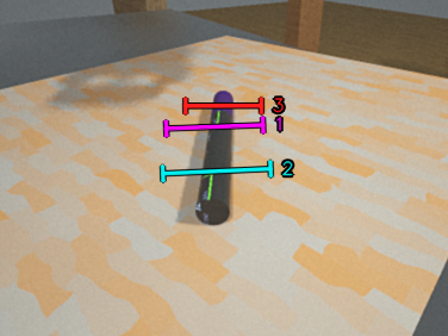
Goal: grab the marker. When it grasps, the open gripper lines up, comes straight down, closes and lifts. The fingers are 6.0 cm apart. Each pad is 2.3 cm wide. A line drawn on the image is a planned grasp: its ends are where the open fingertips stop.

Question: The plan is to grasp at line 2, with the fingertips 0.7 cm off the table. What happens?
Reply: It's held firmly, and lifts cleanly.
